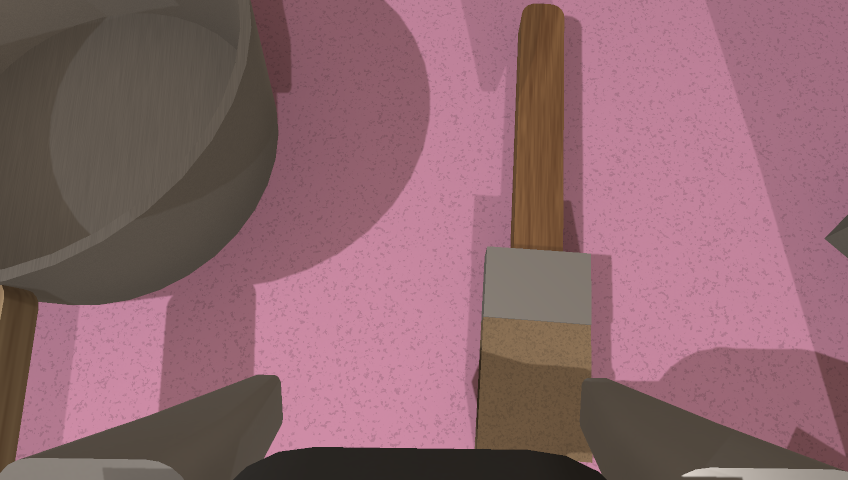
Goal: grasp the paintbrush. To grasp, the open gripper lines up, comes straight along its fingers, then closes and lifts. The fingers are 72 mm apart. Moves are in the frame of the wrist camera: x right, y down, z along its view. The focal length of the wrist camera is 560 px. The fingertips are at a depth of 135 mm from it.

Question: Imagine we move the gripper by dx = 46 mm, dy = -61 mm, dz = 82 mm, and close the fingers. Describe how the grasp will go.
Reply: It's held firmly, and lifts cleanly.

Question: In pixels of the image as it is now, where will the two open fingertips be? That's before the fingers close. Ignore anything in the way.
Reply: (453, 184) and (640, 184)

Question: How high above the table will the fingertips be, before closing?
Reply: 9 mm

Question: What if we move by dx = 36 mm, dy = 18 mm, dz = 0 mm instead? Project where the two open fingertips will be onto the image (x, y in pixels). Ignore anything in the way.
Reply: (428, 474) and (729, 479)

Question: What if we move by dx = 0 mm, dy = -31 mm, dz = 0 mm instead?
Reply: (282, 273) and (580, 274)

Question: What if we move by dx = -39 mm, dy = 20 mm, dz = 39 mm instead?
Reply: (189, 427) and (419, 430)
